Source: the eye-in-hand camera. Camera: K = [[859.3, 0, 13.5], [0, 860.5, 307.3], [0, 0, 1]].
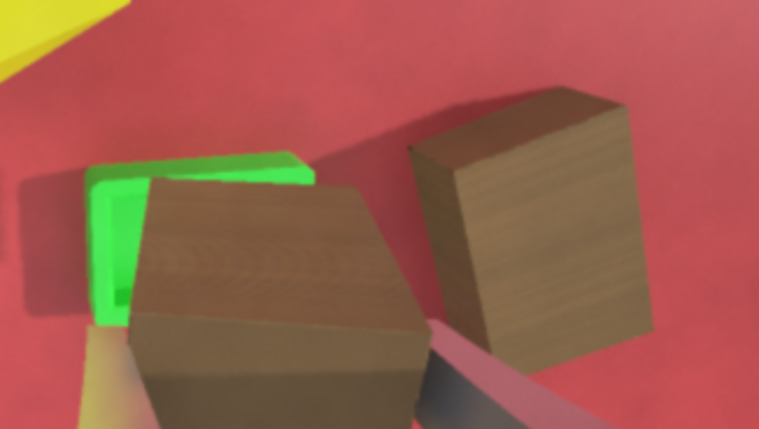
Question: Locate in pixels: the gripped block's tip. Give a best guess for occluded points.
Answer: (244, 238)
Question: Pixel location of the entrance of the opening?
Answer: (200, 250)
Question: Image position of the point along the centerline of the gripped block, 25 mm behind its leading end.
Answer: (249, 276)
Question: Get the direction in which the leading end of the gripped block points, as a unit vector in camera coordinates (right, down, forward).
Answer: [0.19, -0.43, 0.88]
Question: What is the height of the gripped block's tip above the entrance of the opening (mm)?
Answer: 48.3 mm
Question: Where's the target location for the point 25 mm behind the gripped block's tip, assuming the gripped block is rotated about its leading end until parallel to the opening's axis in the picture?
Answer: (272, 274)
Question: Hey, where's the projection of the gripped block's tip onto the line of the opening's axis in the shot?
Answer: (239, 314)
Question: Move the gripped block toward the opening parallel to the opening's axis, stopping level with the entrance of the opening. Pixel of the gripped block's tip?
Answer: (203, 185)
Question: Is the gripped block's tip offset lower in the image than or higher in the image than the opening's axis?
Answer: higher
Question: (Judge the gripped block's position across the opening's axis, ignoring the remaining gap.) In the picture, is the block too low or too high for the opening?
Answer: It's too high in the picture.
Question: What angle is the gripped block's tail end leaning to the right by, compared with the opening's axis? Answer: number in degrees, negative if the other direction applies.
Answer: -12
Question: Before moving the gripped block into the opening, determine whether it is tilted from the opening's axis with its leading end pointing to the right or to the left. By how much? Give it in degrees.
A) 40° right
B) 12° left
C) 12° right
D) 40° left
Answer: C
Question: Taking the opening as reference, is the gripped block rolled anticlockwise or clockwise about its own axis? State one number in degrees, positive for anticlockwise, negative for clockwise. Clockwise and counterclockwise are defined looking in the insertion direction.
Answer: -3
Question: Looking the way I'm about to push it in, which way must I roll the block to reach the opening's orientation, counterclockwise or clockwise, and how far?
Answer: Counterclockwise, 3°.
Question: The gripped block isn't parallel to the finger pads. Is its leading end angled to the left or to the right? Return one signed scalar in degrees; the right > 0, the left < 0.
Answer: 12
